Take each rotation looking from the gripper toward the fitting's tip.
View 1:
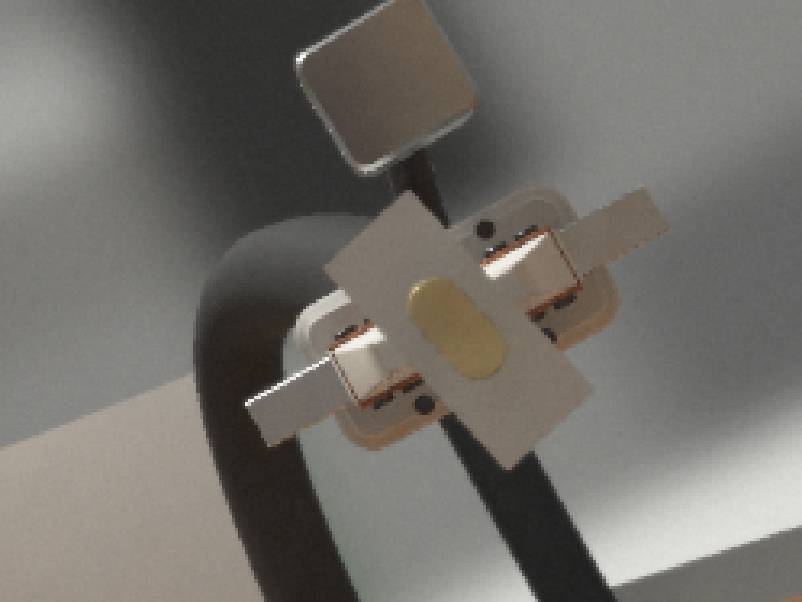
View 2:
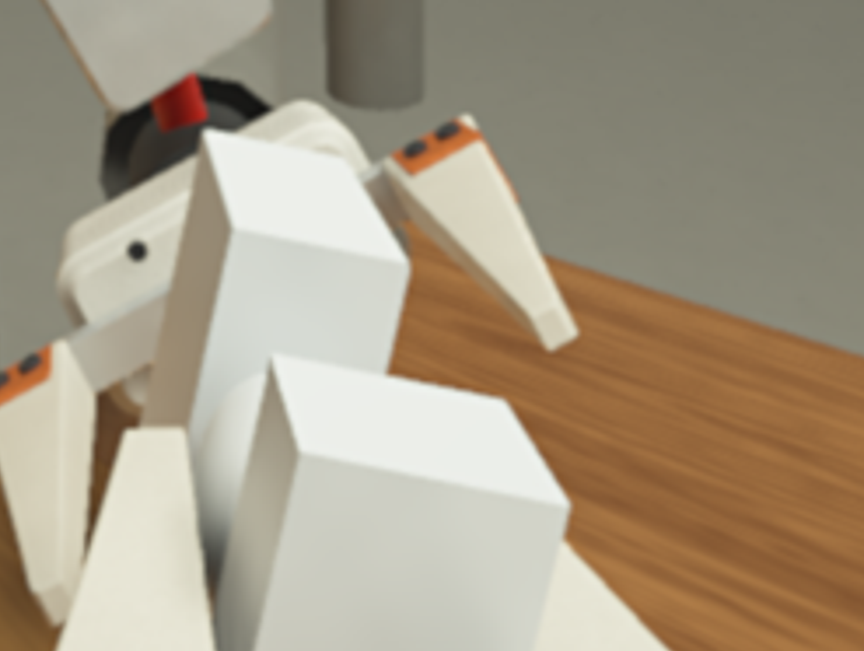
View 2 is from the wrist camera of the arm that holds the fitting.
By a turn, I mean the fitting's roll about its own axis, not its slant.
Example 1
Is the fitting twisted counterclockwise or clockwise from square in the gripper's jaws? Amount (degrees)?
Clockwise, 13.6 degrees

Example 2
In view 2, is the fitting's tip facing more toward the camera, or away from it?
Away
